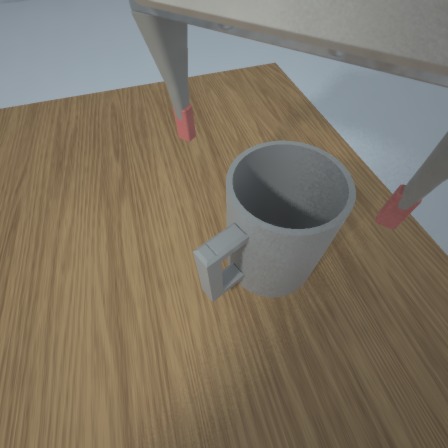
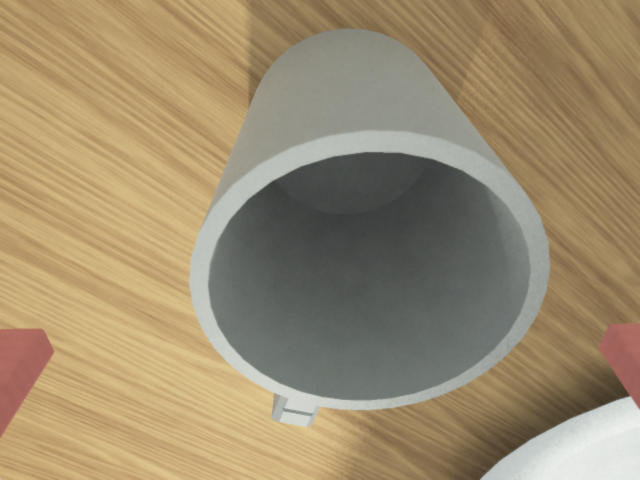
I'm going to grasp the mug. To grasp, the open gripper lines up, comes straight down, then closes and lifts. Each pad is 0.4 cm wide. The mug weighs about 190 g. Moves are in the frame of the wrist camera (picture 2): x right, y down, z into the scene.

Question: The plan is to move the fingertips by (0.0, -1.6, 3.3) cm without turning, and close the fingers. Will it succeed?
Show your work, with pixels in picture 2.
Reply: Open fingertips: (123, 250) and (524, 246)
Their height above the table: 5.8 cm
Way in: clear.
The fingers overlap it by 3.1 cm from their tips.
Width at the pads: 6.6 cm
Once gripped, the pads press on it about 10° from head-on.
Weight: about 190 g
Center of mass: (345, 202), 0.3 cm horizontally from the middle of where it's gripped
The pads can hold that.
Answer: Yes.
